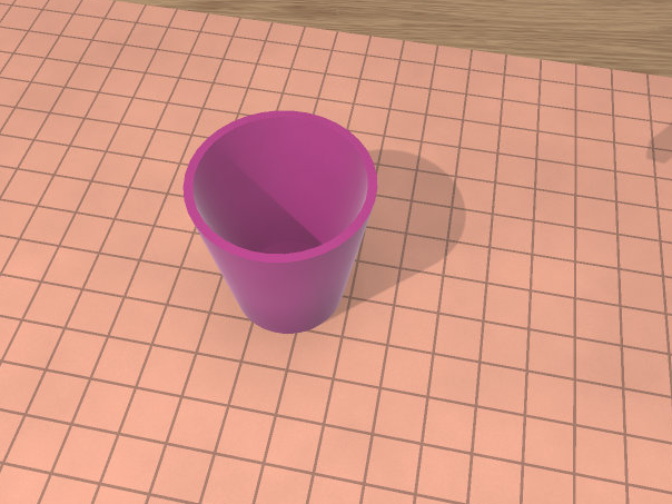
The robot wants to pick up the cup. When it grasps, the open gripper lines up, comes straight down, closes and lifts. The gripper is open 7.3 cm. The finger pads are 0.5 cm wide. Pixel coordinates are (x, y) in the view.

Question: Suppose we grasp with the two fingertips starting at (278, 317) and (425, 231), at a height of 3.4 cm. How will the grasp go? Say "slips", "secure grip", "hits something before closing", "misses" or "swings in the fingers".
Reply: hits something before closing
